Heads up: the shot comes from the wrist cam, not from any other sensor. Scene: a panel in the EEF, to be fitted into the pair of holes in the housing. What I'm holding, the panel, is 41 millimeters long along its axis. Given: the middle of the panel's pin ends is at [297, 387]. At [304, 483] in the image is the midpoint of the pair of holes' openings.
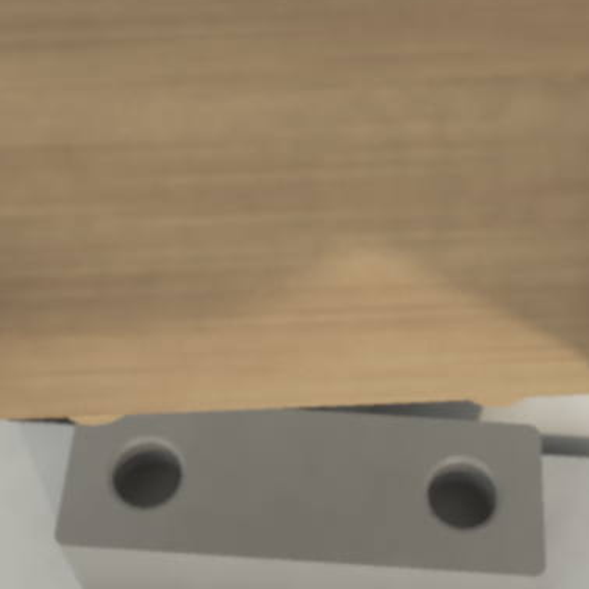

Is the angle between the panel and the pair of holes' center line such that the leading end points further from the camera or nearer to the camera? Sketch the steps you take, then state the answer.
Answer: If it were straight, the panel would be seen about 26° from end-on
It's seen about 40° from end-on
Its rear end leans 40 - 26 = 14° further from the camera, so its leading end points nearer to the camera
Answer: Nearer
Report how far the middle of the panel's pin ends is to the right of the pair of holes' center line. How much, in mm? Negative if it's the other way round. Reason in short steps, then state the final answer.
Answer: Leading end at [297, 387], pair of holes at [304, 483]
Gap along the axis ≈ 30.3 mm
Pushed straight in, it lands at [297, 499]
Its miss has a component of 7.3 px to the left
Scale that way ≈ 8.26 px/mm
Offset = 7.3 / 8.26 = 0.9 mm
Answer: -0.9
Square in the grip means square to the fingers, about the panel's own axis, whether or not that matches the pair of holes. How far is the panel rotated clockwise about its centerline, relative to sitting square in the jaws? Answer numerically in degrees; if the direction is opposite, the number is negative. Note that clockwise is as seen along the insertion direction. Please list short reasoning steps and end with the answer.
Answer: Across its leading end, its midline runs from [59, 397] to [531, 377]
Square in the fingers, that would run from [59, 397] to [531, 377]
So it's rolled about 0°
Answer: 0
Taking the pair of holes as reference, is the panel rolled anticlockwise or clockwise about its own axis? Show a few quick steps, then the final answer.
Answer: Across its leading end, its midline runs from [59, 397] to [531, 377]
Matched to the pair of holes, that would run from [63, 378] to [535, 397]
So it's rolled about 6° anticlockwise
Answer: Anticlockwise
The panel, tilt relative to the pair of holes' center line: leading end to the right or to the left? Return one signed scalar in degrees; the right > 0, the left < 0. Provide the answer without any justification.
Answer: 2
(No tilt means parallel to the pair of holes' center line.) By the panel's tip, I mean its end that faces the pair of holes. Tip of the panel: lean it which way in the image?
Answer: Left
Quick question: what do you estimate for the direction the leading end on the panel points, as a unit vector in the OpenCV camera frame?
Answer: [0.01, 0.69, 0.72]
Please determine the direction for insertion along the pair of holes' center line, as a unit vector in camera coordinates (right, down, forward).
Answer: [-0.02, 0.51, 0.86]
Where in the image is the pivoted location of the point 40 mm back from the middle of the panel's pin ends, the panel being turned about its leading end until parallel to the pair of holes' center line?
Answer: [297, 125]
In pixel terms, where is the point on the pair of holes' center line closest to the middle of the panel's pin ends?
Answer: [306, 368]
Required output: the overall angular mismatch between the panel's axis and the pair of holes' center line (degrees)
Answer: 13 degrees
